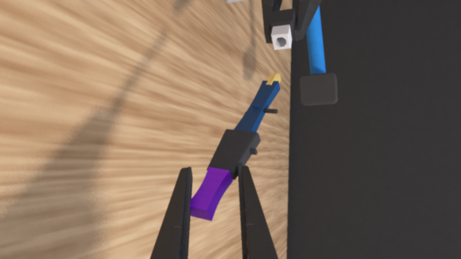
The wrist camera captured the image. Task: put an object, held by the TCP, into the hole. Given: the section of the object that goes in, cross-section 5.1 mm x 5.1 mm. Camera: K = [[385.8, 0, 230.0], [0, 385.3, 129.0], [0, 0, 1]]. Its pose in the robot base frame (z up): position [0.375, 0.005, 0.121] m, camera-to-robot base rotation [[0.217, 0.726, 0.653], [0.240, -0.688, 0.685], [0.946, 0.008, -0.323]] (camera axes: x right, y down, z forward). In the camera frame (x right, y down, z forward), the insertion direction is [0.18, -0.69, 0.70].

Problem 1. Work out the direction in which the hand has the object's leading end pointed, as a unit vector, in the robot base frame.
[0.01, 0.98, 0.17]
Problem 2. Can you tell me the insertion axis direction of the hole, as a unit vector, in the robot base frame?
[0.00, 1.00, -0.06]
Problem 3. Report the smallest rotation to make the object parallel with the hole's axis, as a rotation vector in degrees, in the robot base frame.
[-14, 0, 1]
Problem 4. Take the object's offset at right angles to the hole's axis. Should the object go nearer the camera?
Yes
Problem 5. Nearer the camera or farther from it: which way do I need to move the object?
Nearer the camera.
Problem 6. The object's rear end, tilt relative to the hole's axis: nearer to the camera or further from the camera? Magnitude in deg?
3 deg further
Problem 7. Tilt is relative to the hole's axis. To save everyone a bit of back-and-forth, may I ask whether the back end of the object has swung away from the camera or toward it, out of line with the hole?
Away
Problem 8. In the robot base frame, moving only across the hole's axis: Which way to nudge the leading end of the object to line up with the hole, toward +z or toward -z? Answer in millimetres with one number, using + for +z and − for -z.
+0.6
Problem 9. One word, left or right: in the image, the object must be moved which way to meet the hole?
left
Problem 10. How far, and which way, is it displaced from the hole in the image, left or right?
0.9 mm right
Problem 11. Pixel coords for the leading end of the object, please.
(277, 75)
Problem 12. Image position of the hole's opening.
(280, 42)
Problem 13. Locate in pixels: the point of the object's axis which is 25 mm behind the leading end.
(257, 109)
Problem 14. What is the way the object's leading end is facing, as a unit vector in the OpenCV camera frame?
[0.40, -0.67, 0.63]
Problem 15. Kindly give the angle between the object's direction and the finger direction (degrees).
26
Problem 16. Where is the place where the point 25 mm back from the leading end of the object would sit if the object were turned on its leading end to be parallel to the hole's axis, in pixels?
(271, 110)
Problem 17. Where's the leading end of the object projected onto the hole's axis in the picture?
(276, 65)
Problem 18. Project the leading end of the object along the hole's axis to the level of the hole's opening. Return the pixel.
(281, 51)
